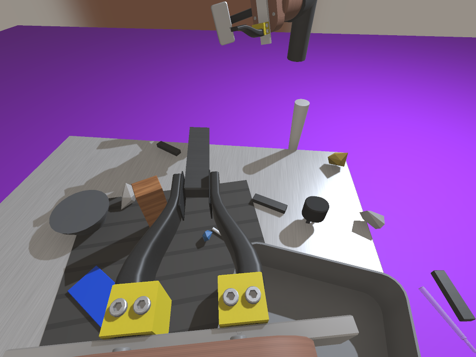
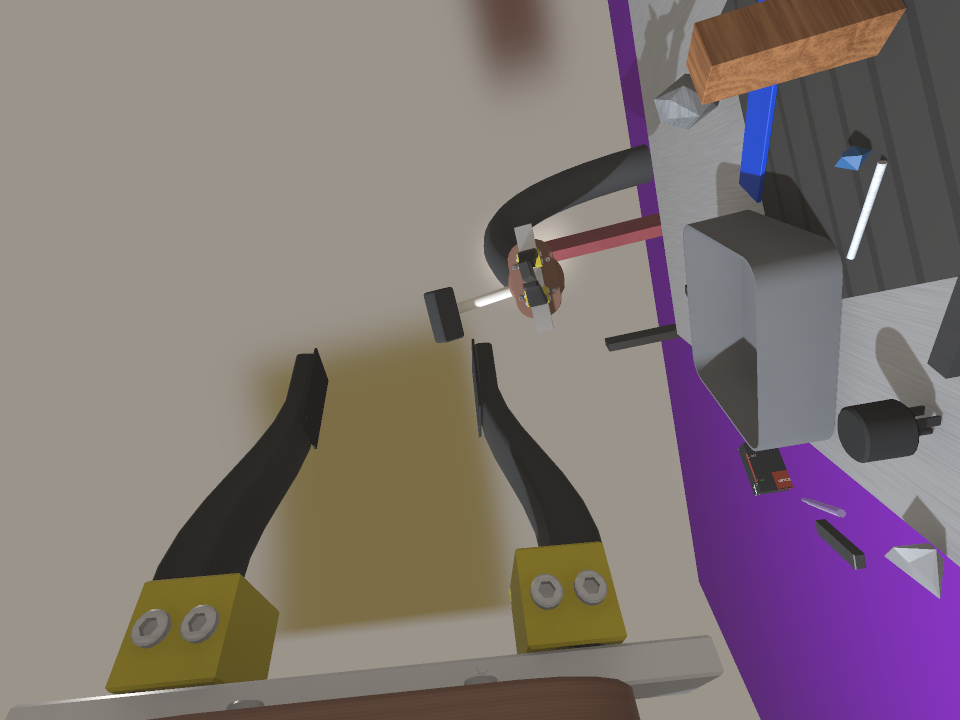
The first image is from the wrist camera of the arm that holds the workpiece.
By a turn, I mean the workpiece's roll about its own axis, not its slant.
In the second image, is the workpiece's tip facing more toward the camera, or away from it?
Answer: toward

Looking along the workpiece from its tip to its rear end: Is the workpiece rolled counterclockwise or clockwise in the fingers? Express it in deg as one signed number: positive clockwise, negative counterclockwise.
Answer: -5.8
